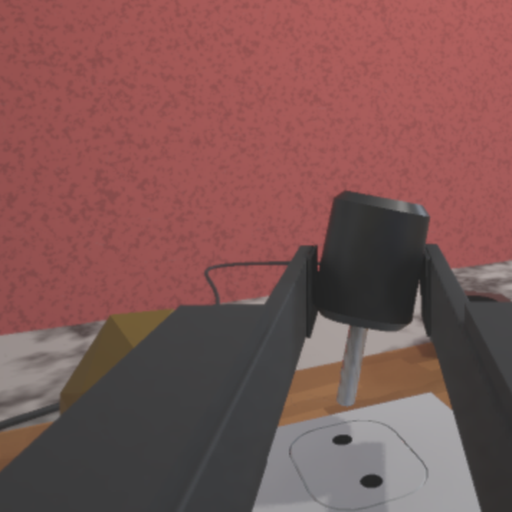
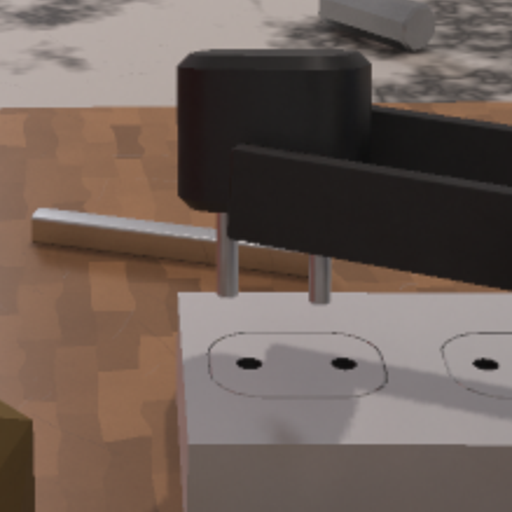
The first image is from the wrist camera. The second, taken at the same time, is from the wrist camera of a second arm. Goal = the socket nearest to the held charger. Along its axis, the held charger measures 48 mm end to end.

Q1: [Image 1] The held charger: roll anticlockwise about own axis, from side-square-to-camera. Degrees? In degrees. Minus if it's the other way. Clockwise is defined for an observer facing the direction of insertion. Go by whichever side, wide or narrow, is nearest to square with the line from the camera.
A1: +2
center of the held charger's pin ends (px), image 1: [346, 389]
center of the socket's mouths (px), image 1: [355, 459]

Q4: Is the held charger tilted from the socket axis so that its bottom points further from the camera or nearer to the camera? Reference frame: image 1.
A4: nearer

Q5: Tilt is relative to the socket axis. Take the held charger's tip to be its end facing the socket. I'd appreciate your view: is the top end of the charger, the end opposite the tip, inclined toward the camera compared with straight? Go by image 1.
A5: No
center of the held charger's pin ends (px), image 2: [273, 300]

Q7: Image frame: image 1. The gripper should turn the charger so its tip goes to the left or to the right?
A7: So the tip goes to the right.

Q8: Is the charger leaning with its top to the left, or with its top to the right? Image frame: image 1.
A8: Top to the right

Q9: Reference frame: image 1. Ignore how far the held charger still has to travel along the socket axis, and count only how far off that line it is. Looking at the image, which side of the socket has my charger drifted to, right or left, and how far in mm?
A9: Left, 2 mm

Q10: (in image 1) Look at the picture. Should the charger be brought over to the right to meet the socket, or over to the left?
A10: right
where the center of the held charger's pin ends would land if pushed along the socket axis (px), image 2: [270, 364]
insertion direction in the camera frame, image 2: [0.00, 0.91, 0.41]

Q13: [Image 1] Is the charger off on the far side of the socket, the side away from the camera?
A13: Yes

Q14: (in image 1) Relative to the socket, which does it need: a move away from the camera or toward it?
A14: toward

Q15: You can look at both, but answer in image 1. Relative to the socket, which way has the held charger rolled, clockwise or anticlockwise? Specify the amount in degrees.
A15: 23° clockwise

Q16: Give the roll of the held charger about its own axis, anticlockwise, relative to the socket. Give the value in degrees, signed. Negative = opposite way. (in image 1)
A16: -23
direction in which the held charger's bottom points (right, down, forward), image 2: [0.02, 0.98, 0.19]
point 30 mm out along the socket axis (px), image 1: [354, 331]
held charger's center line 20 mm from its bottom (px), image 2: [273, 199]
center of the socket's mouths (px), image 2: [296, 363]
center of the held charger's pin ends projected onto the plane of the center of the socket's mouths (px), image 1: [346, 448]

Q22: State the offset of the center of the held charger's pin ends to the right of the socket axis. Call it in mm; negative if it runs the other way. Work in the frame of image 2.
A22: -5

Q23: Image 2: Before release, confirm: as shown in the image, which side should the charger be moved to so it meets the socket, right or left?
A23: Right
